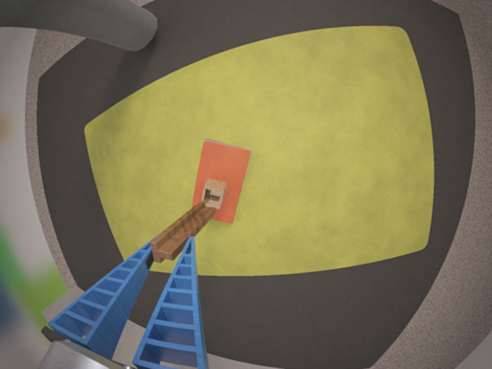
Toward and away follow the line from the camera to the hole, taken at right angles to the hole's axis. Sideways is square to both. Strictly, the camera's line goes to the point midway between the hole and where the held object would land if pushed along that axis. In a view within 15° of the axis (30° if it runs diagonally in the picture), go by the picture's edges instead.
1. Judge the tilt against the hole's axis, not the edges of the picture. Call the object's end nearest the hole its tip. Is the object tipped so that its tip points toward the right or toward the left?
Its tip points toward the right.
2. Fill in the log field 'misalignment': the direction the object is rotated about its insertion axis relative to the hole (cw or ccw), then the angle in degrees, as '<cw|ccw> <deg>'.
ccw 14
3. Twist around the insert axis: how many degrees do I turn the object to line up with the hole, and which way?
14°, clockwise
